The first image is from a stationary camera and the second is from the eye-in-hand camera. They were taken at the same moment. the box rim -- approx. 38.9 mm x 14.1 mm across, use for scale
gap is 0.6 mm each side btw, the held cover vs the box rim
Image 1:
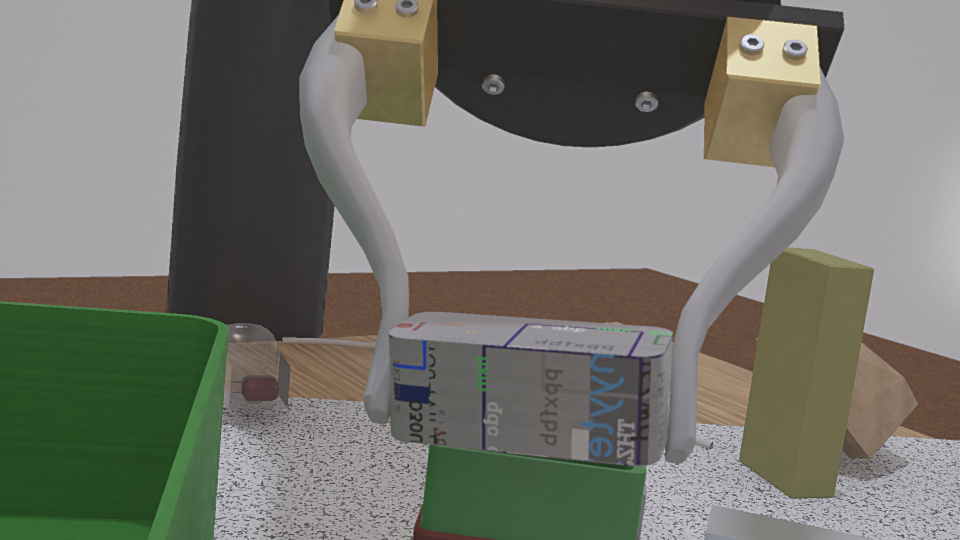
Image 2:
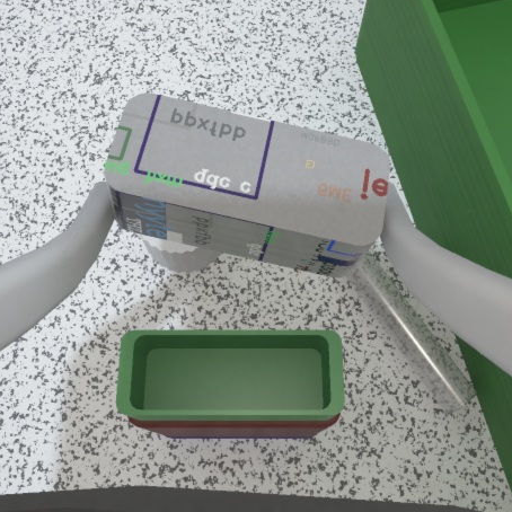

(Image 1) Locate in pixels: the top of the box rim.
(538, 446)

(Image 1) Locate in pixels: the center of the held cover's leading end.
(529, 435)

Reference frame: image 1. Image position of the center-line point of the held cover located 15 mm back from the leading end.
(530, 342)

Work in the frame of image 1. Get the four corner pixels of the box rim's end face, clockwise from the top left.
(437, 420), (642, 448), (647, 474), (427, 445)

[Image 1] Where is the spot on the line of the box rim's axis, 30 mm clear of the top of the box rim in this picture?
(558, 286)

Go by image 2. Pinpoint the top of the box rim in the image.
(230, 371)

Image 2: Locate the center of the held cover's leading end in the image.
(241, 208)

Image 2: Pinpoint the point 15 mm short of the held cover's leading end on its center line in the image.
(249, 171)

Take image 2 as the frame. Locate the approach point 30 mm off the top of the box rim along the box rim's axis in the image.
(222, 341)

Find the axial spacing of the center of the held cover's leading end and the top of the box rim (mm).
11 mm

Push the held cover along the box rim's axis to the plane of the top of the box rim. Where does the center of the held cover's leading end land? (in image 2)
(242, 228)

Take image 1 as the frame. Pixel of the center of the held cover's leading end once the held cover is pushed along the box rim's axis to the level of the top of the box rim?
(521, 498)

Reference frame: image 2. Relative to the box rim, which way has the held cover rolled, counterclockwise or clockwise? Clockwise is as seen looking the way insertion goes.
Clockwise

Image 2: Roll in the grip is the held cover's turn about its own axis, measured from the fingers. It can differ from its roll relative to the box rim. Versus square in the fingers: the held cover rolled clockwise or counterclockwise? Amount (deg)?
Clockwise, 11°

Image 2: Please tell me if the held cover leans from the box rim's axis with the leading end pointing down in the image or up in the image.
Down

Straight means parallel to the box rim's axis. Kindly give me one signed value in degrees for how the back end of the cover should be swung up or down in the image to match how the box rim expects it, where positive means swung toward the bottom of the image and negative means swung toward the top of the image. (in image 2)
+2°

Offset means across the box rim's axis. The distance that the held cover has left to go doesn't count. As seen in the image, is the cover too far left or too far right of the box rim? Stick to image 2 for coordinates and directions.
Too far right

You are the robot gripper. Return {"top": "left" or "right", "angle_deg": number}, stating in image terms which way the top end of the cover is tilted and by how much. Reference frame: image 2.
{"top": "right", "angle_deg": 6}

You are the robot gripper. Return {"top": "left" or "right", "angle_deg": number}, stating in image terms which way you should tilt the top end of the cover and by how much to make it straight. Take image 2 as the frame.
{"top": "left", "angle_deg": 6}

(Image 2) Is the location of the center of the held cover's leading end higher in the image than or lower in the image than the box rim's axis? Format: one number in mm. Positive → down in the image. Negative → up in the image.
-26
